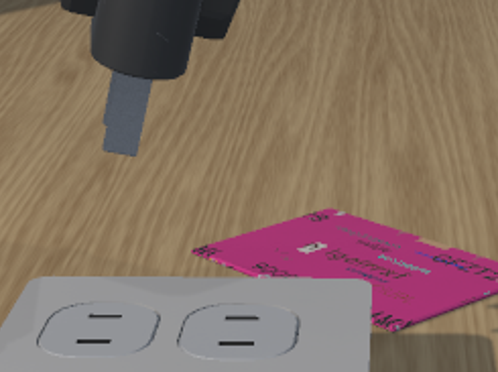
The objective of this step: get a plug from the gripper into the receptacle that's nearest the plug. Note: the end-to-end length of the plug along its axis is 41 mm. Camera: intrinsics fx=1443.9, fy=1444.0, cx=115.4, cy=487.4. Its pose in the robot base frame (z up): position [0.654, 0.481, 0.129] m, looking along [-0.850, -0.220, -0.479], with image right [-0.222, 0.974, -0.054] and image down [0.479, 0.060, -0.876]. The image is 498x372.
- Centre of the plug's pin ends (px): [119, 139]
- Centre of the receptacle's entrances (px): [99, 328]
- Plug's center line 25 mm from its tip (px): [146, 5]
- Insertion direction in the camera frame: [0.05, 0.88, 0.48]
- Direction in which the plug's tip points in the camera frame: [-0.19, 0.80, 0.56]
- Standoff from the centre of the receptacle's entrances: 37.3 mm
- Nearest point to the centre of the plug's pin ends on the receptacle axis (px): [87, 141]
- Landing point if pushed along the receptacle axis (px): [129, 327]
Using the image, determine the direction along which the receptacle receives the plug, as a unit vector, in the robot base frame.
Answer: [0.00, 0.00, -1.00]
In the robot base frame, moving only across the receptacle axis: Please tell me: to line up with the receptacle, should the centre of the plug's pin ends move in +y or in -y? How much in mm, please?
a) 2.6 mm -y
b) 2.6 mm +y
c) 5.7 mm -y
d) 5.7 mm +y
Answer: c
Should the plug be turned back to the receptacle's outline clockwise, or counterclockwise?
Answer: clockwise
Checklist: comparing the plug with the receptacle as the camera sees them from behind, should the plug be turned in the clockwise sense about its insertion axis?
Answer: Yes
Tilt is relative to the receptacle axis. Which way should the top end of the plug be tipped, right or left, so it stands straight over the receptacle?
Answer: It should be tipped left.
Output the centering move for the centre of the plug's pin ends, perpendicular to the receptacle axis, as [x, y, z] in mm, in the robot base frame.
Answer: [1.3, -5.7, 0.0]
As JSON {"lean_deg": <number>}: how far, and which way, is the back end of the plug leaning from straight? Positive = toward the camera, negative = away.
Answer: {"lean_deg": 7}
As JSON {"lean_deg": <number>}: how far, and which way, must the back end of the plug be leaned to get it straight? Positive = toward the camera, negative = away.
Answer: {"lean_deg": -7}
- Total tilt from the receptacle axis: 15°
